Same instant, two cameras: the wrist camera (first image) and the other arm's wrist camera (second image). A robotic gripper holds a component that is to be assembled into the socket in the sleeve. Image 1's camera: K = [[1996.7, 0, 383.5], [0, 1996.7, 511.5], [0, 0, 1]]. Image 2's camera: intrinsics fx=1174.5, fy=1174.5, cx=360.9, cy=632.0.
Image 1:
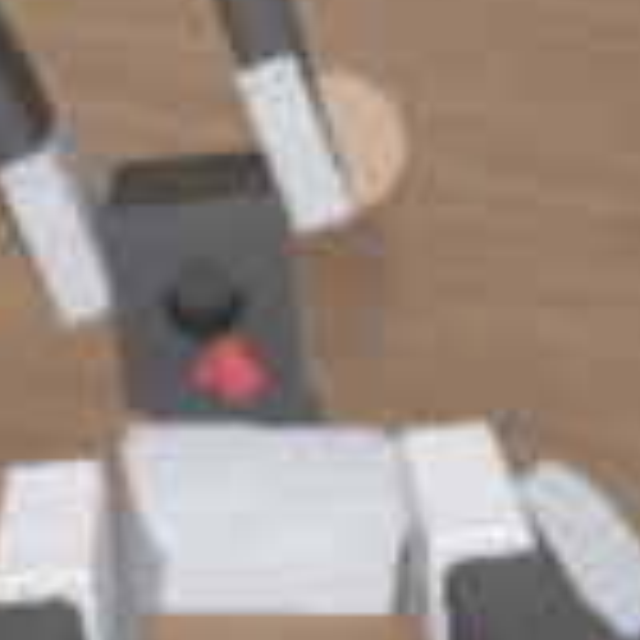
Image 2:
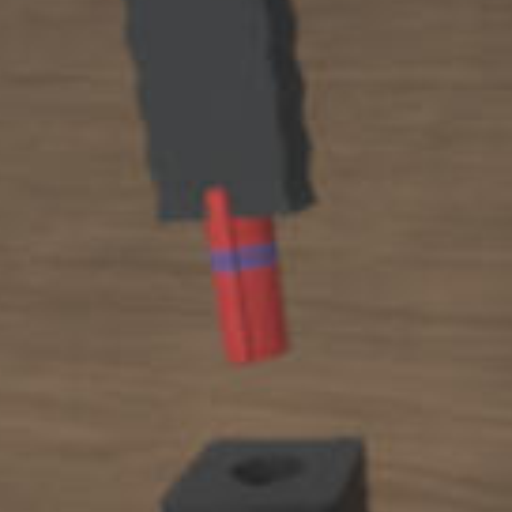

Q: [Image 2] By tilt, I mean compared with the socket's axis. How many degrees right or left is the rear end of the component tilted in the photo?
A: 2° left.
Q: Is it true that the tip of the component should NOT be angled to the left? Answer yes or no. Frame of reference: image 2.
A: no
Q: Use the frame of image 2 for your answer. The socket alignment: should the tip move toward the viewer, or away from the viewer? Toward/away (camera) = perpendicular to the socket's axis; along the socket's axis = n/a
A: toward
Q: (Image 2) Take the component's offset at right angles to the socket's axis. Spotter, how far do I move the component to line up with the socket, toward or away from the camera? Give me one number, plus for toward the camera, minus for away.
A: +6.5 mm
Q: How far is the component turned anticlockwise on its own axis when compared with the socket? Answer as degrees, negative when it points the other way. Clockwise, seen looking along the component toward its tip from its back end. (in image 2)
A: -9
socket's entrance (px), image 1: [203, 304]
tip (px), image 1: [224, 386]
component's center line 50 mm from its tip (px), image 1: [253, 542]
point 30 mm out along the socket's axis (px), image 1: [204, 371]
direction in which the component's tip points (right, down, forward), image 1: [-0.12, -0.31, 0.94]
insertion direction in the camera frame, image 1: [-0.09, -0.31, 0.95]
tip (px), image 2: [257, 353]
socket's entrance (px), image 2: [267, 469]
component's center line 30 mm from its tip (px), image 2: [217, 71]
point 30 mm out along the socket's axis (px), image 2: [237, 198]
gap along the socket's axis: 12.0 mm
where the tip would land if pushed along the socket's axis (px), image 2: [268, 451]
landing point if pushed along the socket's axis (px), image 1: [223, 358]
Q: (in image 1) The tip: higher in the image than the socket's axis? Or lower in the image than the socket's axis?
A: lower
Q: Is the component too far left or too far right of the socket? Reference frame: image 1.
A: right
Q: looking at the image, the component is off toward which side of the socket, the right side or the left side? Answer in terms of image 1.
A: the right side
